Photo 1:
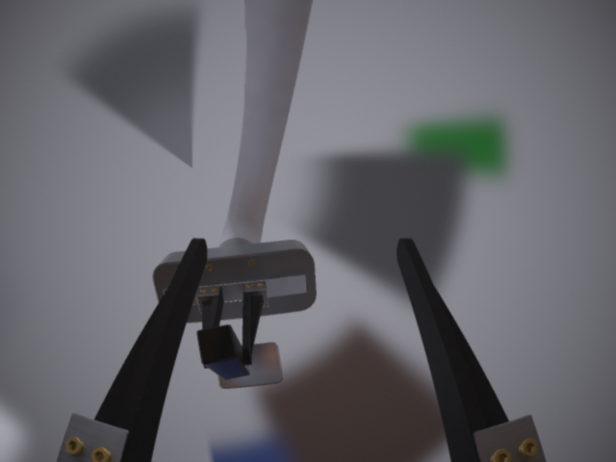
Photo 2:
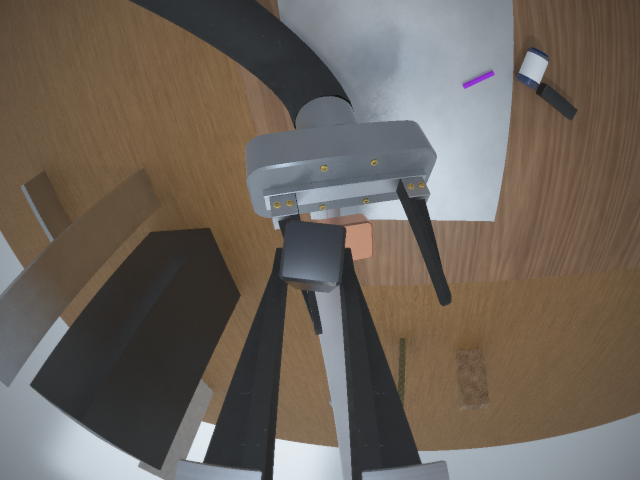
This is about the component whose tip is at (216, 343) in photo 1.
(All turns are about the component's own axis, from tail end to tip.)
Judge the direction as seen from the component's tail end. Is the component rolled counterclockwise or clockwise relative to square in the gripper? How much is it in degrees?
6° clockwise

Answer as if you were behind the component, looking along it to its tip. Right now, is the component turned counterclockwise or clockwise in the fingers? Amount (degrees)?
6° clockwise

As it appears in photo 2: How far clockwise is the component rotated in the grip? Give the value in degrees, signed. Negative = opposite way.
+6
